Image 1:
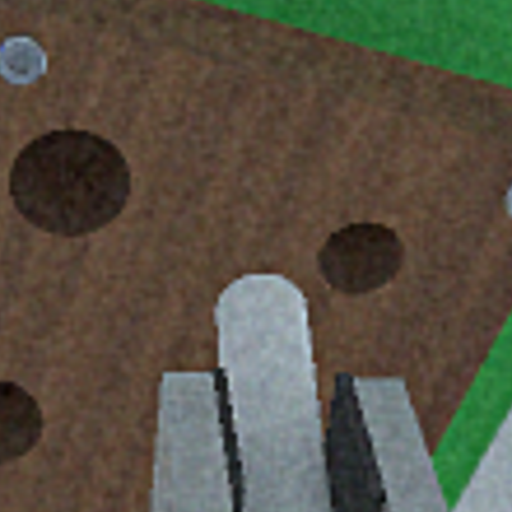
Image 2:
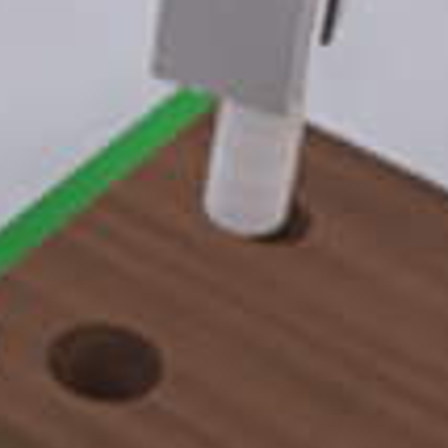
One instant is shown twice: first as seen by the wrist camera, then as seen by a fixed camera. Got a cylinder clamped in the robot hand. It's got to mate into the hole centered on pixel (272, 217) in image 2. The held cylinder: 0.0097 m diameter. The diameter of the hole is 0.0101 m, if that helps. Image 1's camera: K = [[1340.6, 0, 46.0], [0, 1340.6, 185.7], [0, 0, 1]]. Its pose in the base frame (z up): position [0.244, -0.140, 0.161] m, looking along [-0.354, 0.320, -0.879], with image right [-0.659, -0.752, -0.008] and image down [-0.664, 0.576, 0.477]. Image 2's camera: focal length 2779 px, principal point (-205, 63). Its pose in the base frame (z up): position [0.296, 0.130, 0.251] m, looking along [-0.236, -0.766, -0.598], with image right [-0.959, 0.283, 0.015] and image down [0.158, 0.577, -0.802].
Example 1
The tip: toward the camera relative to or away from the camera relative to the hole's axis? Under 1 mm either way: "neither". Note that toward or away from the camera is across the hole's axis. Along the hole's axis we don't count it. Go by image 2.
toward

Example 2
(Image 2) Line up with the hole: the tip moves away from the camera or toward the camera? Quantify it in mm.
13 mm away

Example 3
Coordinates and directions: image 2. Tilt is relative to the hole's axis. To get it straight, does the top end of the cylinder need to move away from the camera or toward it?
Away

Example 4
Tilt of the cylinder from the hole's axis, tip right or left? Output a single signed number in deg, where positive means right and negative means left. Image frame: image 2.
-1.6
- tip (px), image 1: (261, 309)
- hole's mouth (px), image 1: (361, 259)
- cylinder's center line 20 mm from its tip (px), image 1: (271, 431)
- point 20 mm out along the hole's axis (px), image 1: (398, 359)
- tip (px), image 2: (245, 205)
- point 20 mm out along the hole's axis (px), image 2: (291, 92)
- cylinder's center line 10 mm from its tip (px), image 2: (256, 145)
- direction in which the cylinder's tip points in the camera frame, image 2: [-0.02, 0.74, 0.67]
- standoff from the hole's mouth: 12 mm
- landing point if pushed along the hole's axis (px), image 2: (234, 279)
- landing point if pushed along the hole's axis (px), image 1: (248, 254)

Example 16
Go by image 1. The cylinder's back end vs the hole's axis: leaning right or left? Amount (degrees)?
5.2° left

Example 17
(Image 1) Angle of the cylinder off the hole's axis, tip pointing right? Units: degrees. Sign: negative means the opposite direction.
5.2
